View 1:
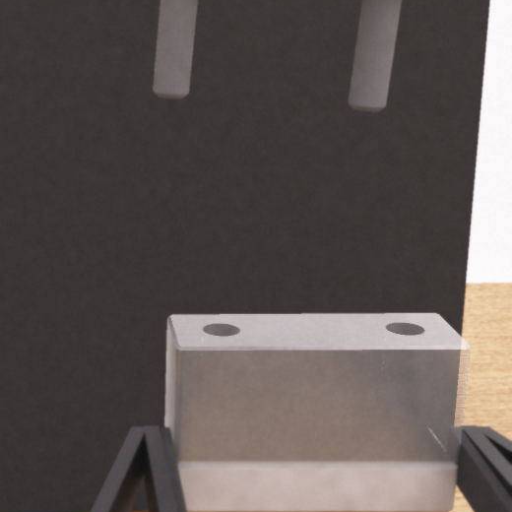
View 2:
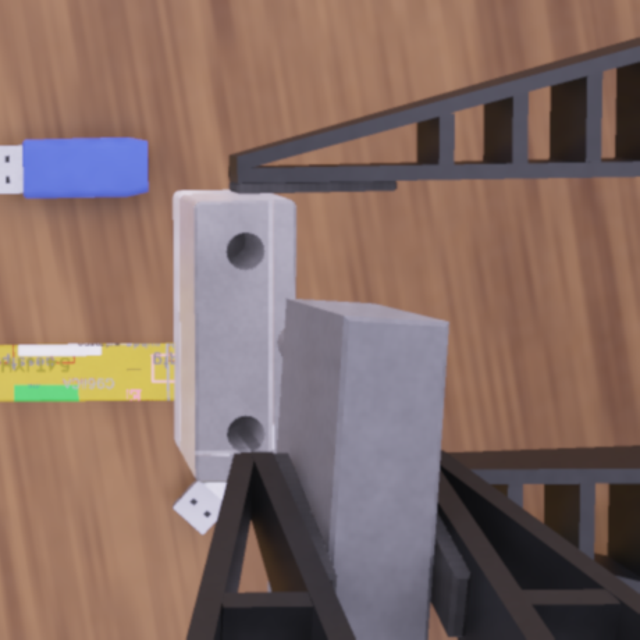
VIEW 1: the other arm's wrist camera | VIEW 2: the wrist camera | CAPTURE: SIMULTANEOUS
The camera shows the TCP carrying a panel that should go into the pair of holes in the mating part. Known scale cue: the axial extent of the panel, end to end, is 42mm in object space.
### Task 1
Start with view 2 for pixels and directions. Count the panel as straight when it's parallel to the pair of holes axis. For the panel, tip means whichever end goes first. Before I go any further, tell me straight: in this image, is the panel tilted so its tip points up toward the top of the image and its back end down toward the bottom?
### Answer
No
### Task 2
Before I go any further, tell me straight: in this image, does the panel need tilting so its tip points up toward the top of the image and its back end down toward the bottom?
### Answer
Yes
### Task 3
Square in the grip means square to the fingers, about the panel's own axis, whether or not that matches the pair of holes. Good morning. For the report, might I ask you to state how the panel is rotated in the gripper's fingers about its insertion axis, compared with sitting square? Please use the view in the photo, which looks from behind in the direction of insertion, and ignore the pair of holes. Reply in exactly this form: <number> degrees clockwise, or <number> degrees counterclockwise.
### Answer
4 degrees clockwise
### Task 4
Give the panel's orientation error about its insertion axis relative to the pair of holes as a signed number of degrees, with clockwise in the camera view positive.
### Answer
4°
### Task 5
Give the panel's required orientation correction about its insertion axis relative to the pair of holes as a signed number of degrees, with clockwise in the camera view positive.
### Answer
-4°
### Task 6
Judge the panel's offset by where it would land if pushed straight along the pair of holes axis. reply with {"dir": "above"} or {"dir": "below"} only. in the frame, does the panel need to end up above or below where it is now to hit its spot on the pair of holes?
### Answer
{"dir": "above"}
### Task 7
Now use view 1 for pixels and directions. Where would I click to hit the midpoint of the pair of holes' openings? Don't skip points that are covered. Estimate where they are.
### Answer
[312, 329]
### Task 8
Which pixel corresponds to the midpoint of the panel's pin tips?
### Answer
[267, 102]
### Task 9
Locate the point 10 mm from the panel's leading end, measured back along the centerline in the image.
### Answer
[277, 21]
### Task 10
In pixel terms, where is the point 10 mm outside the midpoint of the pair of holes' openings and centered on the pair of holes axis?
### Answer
[317, 256]
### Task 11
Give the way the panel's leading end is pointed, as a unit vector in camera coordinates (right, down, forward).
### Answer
[-0.05, 0.95, 0.30]
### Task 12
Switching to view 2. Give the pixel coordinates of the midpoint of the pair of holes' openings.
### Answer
[245, 343]
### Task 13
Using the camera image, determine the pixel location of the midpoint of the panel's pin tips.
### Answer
[289, 449]
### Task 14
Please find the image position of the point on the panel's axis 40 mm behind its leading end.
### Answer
[378, 520]
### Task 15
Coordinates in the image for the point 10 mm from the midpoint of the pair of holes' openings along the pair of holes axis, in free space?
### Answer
[258, 355]
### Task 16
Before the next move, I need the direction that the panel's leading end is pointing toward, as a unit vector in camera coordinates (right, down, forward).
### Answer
[0.03, -0.02, 1.00]
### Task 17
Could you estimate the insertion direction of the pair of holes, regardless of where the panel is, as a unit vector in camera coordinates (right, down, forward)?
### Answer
[0.04, -0.09, 1.00]
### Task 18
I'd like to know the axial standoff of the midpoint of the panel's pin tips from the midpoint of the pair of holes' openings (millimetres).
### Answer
30.0 mm
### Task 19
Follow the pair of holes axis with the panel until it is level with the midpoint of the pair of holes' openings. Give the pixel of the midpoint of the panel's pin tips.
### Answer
[245, 399]
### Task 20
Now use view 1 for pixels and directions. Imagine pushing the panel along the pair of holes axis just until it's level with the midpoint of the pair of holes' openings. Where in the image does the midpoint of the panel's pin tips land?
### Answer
[256, 329]
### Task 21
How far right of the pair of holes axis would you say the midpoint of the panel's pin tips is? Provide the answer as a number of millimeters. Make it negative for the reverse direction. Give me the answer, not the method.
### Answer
-7.2
